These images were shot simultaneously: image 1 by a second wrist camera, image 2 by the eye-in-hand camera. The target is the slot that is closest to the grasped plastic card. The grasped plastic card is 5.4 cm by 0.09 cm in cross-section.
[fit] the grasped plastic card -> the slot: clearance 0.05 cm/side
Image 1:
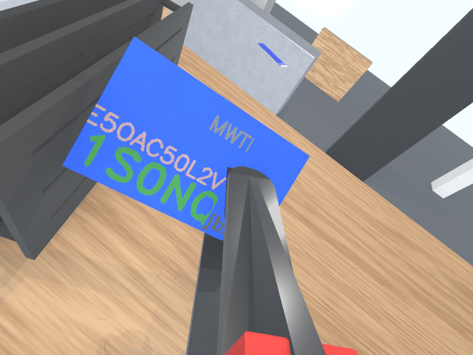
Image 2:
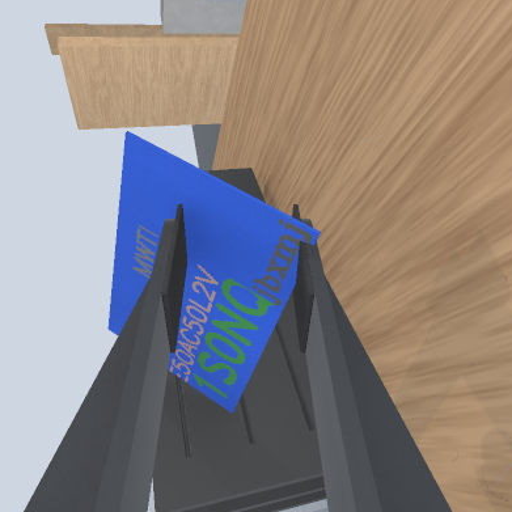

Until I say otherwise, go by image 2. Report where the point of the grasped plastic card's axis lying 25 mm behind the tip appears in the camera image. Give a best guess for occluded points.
(178, 328)

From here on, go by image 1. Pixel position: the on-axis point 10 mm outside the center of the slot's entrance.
(115, 119)

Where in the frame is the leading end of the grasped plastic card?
(97, 101)

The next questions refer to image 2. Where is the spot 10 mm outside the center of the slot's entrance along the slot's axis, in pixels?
(178, 359)

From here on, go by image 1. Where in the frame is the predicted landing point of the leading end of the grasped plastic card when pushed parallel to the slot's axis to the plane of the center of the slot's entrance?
(90, 98)

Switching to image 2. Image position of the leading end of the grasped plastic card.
(168, 368)

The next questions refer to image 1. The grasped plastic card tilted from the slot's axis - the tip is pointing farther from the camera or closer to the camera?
closer

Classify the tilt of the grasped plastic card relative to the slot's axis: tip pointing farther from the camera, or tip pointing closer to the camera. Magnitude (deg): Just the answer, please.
7° closer

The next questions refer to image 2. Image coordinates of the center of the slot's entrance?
(178, 373)

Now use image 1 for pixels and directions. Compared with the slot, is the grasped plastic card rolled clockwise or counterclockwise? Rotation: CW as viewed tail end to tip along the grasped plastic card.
counterclockwise

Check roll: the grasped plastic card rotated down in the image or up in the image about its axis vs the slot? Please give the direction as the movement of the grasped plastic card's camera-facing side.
down

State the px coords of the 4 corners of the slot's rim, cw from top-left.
(32, 151), (125, 74), (125, 77), (33, 156)

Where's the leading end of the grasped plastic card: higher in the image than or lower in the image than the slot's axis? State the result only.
higher

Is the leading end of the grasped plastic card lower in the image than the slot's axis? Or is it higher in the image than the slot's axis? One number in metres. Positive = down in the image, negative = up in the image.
-0.0032

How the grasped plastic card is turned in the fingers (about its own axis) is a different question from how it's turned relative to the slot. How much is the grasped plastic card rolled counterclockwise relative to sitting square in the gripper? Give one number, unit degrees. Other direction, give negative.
-28

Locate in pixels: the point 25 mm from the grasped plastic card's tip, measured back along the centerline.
(160, 137)

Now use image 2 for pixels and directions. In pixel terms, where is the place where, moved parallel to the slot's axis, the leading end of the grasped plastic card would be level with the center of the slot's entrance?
(168, 372)

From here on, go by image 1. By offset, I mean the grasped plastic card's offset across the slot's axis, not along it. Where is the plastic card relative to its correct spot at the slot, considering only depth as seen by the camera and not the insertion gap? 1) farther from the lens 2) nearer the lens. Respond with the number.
2

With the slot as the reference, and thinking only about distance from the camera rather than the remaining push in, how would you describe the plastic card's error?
Closer to the camera than the target

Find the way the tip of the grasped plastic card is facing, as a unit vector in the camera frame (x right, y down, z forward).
[-0.83, -0.48, -0.30]

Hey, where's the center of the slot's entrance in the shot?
(88, 106)

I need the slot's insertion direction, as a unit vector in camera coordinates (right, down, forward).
[-0.89, -0.41, -0.18]

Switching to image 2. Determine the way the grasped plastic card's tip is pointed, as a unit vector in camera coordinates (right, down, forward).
[-0.23, 0.77, 0.60]
